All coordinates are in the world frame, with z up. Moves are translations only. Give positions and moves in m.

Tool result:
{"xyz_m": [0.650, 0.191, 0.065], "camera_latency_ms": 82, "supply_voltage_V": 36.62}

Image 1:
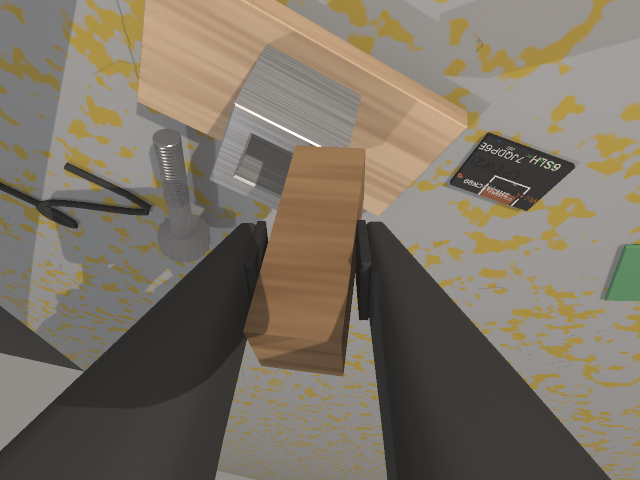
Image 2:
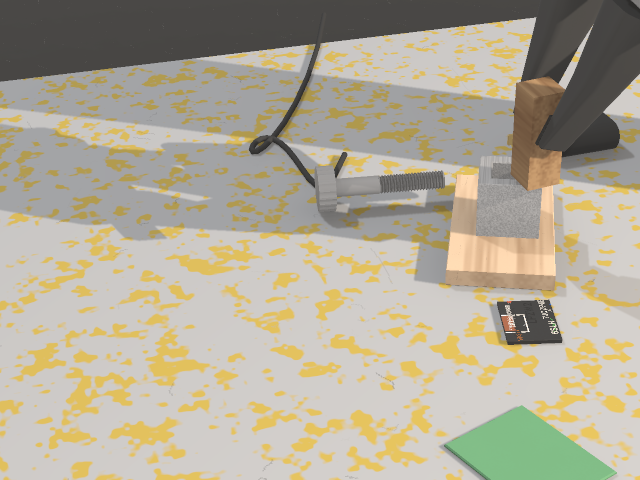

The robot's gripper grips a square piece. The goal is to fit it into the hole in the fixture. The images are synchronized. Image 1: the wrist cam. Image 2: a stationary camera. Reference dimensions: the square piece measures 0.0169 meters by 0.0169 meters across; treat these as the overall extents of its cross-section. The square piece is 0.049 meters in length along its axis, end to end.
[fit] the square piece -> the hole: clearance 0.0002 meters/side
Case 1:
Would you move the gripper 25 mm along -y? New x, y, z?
[0.650, 0.166, 0.065]
